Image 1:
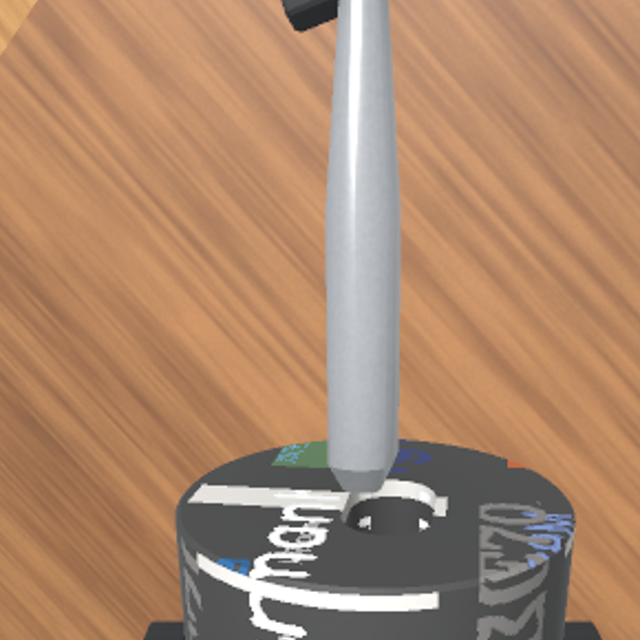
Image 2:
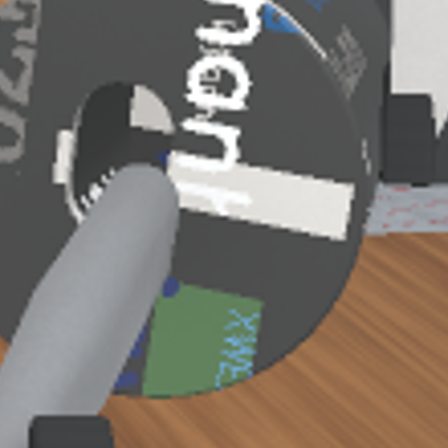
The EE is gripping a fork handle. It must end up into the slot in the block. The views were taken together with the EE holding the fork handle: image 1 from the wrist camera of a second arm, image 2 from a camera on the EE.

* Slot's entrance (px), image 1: (389, 505)
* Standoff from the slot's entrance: 1 mm
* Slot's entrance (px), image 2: (118, 161)
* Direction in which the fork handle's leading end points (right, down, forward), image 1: [0.01, 0.96, 0.27]
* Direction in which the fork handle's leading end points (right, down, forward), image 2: [0.30, -0.32, 0.90]
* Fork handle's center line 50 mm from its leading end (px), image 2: (30, 416)
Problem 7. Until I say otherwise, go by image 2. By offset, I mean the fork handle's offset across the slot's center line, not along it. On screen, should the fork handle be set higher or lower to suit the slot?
higher
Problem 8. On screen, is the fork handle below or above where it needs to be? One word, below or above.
below
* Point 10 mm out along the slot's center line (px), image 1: (391, 434)
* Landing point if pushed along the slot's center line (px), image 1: (364, 488)
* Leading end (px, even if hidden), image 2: (145, 217)
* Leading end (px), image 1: (364, 484)
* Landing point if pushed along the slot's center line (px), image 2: (146, 216)
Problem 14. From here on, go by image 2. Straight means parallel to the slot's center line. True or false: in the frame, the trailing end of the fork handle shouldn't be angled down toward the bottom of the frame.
True
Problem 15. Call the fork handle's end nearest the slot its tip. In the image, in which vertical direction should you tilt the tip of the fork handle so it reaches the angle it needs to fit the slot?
Down
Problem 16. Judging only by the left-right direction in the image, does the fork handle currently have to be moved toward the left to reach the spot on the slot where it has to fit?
Yes
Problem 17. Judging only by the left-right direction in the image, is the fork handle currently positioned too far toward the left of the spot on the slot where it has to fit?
No
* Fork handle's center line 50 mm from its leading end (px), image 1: (364, 97)
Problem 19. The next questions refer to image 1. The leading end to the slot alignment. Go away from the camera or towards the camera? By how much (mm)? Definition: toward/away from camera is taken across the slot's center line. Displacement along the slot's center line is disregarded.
Towards, 6 mm
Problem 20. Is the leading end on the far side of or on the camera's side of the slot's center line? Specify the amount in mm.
Far side, 6 mm
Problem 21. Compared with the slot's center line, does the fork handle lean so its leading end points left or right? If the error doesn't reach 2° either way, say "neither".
neither
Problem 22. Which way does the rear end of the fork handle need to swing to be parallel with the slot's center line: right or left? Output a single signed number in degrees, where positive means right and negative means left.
0
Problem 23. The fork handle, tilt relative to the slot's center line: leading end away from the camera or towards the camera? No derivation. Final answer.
Towards
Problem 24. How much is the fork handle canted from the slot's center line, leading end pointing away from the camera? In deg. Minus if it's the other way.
-6
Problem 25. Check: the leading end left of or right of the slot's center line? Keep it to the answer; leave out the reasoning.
Left
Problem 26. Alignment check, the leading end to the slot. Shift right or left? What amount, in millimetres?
Right, 4 mm
